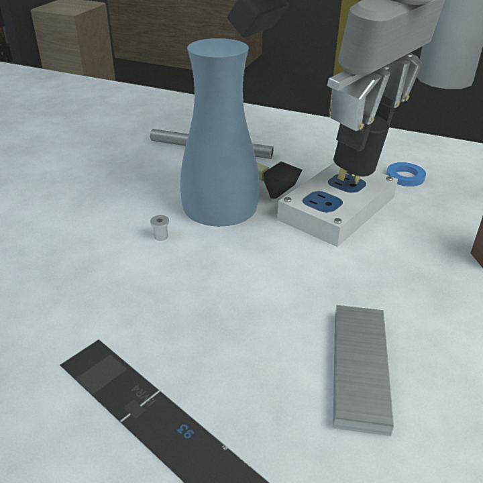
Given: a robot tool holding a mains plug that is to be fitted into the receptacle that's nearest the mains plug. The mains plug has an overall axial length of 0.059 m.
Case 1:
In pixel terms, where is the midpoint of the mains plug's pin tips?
(349, 179)
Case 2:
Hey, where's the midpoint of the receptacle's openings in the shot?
(347, 182)
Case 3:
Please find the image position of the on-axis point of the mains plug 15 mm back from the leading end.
(353, 165)
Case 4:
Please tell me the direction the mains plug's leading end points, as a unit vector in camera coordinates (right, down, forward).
[-0.10, 0.73, 0.67]
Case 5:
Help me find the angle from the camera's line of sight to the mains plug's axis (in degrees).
56
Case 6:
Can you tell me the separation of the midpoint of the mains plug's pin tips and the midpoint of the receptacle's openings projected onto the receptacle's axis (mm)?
4
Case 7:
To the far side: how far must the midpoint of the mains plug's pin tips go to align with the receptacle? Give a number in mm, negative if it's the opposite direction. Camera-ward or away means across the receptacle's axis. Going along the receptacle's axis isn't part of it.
1
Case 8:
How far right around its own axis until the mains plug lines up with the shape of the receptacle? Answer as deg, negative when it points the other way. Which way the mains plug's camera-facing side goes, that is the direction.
2
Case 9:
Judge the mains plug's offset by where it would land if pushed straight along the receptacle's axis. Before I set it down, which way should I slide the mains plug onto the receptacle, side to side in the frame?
Left
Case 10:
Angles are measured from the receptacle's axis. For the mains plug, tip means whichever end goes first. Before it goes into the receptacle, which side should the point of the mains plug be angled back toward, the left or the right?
It should be angled back toward the right.
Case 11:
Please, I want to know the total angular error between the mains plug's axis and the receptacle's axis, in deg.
8
